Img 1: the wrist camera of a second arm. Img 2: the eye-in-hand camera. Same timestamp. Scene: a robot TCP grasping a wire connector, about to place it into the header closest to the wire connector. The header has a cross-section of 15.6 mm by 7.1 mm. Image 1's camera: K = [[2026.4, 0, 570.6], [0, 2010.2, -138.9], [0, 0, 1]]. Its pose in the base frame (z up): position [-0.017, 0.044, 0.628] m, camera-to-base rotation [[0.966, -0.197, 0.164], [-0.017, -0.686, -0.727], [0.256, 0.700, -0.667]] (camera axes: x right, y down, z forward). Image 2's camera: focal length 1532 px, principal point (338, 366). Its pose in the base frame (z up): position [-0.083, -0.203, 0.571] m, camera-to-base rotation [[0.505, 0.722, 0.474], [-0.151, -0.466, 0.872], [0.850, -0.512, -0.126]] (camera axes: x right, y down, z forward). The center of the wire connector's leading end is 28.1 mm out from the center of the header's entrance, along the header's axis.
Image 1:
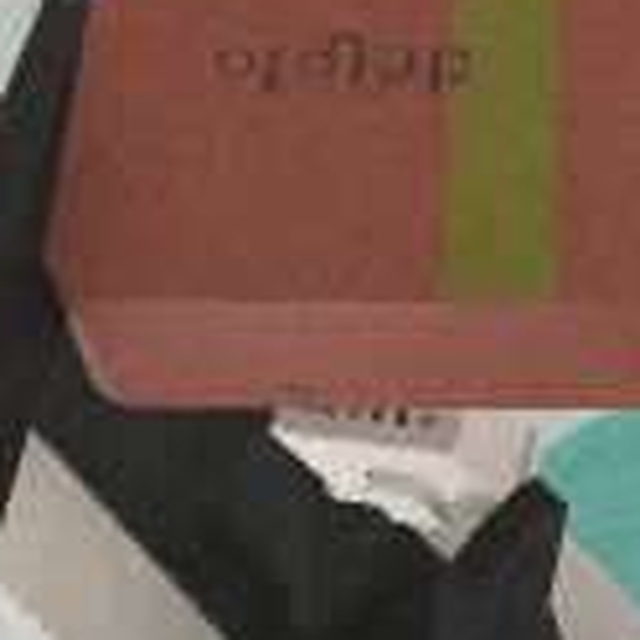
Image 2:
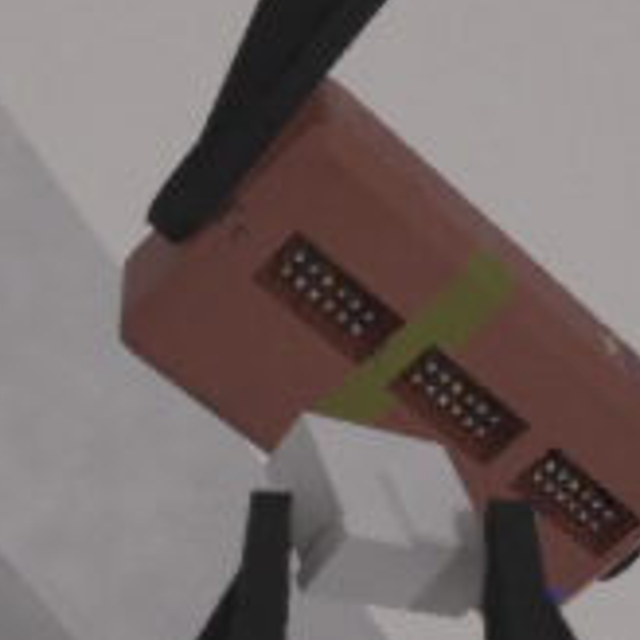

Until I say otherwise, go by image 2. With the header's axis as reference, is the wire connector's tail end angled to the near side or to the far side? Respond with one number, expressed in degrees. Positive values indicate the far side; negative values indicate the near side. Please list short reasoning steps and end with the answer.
Leading end at (353, 452)
10 mm back along its center line: (391, 540)
If it were straight, that would be at (365, 521)
The difference has a component of 26.6 px to the far side
At about 9.95 px/mm, that's 26.6 / 9.95 = 2.7 mm
Its tail end leans asin(2.7 / 10) = 16° that way, so its leading end points to the near side
Answer: 16
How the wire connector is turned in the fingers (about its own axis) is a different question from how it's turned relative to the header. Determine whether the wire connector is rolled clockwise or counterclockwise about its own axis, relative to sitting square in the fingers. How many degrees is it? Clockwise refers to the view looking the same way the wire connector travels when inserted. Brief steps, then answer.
Across its leading end, its midline runs from (334, 478) to (373, 426)
Square in the fingers, that would run from (352, 478) to (354, 426)
So it's rolled about 32° clockwise
Answer: clockwise, 32°
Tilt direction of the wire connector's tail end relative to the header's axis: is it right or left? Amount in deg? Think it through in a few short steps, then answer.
Leading end at (353, 452)
10 mm back along its center line: (391, 540)
If it were straight, that would be at (365, 521)
The difference has a component of 22.5 px right
At about 12.39 px/mm, that's 22.5 / 12.39 = 1.8 mm
Its tail end leans asin(1.8 / 10) = 10° that way, so its leading end points left
Answer: right, 10°
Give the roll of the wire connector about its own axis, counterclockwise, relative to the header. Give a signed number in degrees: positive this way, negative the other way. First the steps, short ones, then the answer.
Across its leading end, its midline runs from (334, 478) to (373, 426)
Matched to the header, that would run from (327, 476) to (380, 429)
So it's rolled about 14° counterclockwise
Answer: 14
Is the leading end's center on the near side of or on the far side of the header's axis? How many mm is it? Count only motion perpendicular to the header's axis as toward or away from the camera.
near side, 0.1 mm
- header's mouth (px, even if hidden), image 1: (339, 214)
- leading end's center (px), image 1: (369, 400)
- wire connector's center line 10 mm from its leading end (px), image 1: (420, 449)
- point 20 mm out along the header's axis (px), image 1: (363, 353)
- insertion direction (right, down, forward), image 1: [0.00, -0.63, -0.78]
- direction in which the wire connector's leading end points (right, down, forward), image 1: [-0.32, -0.58, -0.75]
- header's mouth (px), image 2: (329, 300)
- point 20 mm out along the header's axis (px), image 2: (347, 404)
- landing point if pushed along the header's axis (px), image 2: (327, 300)
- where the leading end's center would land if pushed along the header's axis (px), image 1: (337, 214)
